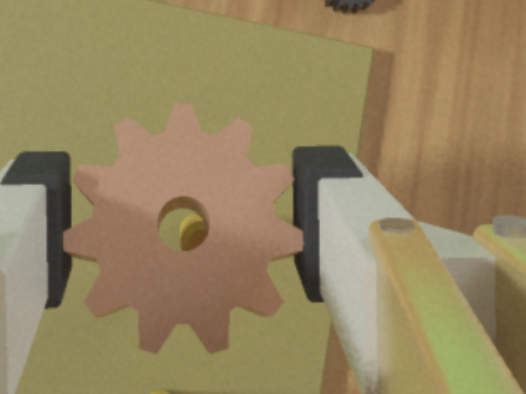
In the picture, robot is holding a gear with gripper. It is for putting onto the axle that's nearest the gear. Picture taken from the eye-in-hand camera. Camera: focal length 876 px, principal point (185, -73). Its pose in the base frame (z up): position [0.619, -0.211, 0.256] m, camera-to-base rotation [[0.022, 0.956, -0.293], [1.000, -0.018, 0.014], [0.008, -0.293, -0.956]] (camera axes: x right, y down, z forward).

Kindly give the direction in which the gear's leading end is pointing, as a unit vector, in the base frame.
[0.13, -0.01, -0.99]

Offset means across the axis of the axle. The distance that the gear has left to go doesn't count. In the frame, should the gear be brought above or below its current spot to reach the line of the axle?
Below

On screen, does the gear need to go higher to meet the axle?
No

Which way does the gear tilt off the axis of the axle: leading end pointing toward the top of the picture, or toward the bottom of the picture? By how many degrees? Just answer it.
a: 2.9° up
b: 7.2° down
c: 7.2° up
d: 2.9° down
b

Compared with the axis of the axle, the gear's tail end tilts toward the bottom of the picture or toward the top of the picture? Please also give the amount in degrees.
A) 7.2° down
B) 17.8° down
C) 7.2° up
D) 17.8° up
C

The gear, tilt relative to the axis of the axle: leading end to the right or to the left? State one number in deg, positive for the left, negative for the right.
0.3

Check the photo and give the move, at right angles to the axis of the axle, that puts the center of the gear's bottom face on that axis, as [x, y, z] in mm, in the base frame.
[2.1, 3.7, 0.0]

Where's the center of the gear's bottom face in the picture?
(182, 233)

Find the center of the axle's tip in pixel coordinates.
(201, 243)

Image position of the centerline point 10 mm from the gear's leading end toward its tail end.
(183, 228)

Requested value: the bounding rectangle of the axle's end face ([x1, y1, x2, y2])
[188, 229, 215, 257]

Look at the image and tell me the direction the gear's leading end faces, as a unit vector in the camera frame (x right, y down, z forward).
[-0.01, 0.41, 0.91]

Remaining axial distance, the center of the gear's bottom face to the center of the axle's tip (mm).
Unclear from nearly end-on: roughly 0 to 13 mm. A look from the side would help.

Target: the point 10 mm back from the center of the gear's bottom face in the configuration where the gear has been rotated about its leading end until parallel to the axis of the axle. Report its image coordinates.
(182, 235)

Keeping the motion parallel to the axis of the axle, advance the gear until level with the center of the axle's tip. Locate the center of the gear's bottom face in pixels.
(182, 232)
